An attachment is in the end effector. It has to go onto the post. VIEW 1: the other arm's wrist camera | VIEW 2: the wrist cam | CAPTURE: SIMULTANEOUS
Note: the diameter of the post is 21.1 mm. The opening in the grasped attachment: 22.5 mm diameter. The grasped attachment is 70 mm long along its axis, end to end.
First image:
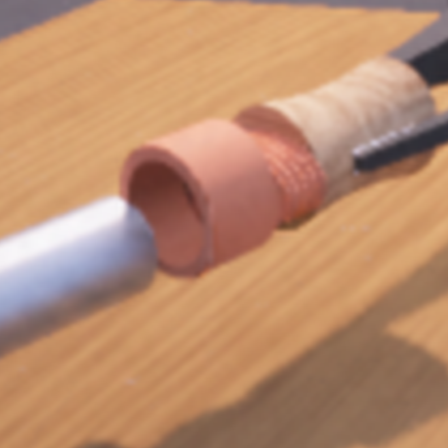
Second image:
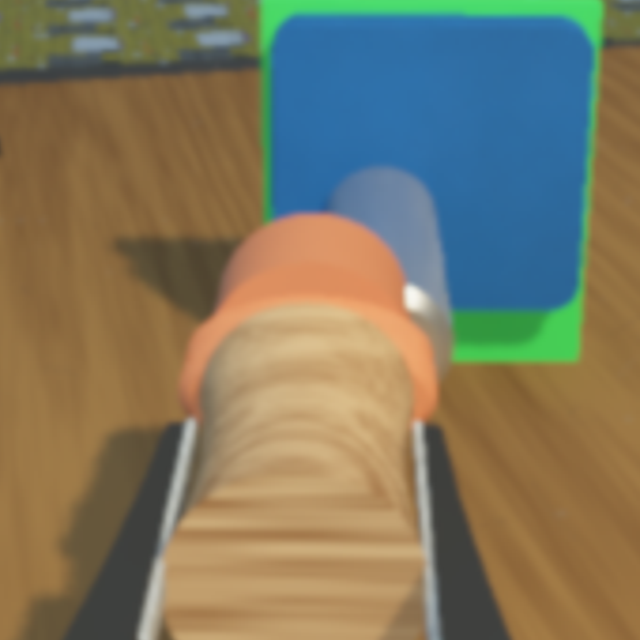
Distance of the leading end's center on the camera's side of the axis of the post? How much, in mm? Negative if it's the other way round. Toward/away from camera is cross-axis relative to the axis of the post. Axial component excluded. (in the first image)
+14.0

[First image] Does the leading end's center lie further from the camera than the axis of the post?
No

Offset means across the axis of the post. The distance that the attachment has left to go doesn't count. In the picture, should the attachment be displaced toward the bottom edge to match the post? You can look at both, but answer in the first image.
Yes

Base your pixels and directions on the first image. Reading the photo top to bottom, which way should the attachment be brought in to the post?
Toward the bottom

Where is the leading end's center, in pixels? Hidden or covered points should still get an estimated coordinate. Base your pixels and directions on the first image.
(164, 213)

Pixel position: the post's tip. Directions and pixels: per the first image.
(130, 242)

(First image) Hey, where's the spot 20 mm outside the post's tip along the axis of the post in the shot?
(200, 212)

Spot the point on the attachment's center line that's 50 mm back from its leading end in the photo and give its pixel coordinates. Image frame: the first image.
(331, 142)

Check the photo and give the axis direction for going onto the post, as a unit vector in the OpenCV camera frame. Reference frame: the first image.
[-0.73, 0.33, -0.60]

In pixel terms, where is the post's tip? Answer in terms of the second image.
(386, 352)

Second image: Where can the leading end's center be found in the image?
(314, 301)

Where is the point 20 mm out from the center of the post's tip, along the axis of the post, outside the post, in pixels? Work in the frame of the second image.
(389, 418)

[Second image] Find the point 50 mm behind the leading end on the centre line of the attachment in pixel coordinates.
(301, 481)

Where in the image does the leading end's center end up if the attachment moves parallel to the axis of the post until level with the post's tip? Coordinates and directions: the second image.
(314, 299)

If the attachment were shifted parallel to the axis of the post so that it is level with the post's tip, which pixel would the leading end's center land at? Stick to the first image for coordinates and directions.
(162, 214)

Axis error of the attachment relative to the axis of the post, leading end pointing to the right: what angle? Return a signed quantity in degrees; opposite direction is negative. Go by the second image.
0.0

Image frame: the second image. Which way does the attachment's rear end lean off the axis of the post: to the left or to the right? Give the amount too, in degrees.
0.0°
